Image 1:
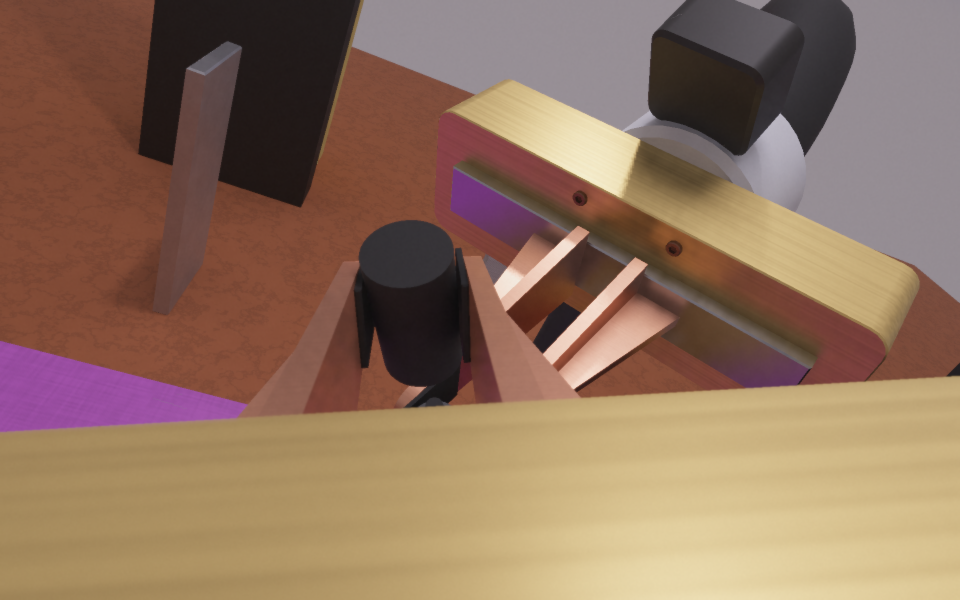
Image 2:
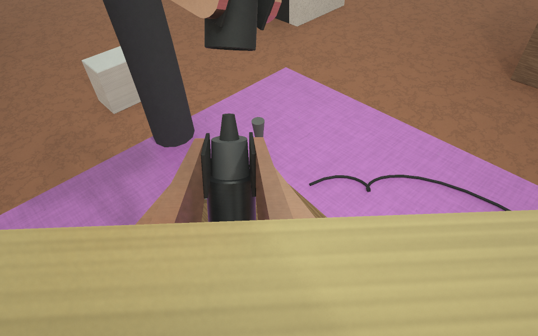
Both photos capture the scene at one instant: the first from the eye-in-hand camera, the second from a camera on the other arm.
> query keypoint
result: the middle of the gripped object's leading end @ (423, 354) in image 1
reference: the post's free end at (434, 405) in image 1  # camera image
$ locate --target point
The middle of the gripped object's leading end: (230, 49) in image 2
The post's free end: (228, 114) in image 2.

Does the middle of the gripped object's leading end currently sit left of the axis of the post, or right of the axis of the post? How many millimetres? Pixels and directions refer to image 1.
left, 1.8 mm
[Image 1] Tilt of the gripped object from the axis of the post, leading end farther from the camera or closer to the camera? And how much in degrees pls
closer, 1.4°
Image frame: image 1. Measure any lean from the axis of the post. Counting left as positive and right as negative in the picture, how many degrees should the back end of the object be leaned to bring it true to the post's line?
-3.3°
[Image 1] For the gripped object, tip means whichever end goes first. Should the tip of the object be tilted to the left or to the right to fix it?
The tip should be tilted to the left.
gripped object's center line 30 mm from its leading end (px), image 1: (406, 255)
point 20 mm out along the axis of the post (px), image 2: (226, 53)
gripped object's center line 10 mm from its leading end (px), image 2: (231, 16)
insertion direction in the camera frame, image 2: [0.00, 0.95, 0.31]
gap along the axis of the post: 21.4 mm
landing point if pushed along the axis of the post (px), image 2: (232, 113)
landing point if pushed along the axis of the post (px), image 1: (426, 405)
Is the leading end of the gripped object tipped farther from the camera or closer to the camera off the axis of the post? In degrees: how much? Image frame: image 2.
closer, 1.4°
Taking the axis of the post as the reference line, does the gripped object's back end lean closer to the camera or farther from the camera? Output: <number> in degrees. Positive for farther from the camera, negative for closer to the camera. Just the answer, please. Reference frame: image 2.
1.4
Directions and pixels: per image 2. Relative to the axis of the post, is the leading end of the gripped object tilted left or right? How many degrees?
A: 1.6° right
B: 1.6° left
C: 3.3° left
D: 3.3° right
C
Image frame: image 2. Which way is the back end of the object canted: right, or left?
It's canted right.
